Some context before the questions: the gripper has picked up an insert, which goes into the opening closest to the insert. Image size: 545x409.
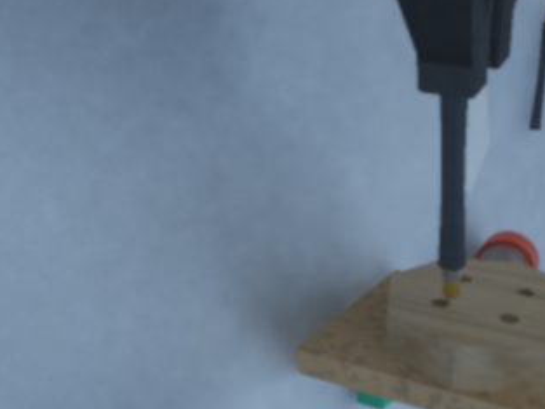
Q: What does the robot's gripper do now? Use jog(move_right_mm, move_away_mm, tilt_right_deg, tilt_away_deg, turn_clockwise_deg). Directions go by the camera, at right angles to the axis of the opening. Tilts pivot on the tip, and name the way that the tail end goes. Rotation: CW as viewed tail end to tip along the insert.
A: jog(-2.5, 0.4, 4, 15, 0)
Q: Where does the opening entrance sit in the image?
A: (441, 302)
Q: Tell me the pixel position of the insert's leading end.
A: (451, 293)
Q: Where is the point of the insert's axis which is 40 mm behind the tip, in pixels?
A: (453, 137)
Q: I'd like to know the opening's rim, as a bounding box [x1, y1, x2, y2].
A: [431, 298, 450, 306]
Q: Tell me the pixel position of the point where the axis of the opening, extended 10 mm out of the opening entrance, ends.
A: (444, 266)
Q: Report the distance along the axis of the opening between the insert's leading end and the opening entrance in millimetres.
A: 3 mm
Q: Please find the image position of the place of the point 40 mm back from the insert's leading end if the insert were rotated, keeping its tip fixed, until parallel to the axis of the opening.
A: (469, 123)
